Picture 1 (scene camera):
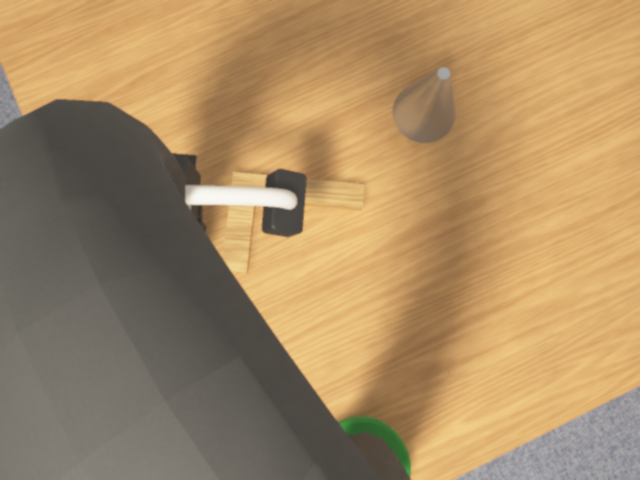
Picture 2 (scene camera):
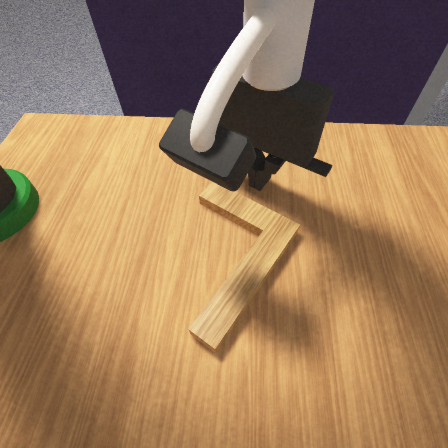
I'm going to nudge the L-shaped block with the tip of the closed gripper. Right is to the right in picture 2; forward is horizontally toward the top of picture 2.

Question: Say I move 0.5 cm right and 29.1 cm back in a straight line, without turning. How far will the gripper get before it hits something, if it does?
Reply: About 2.7 cm
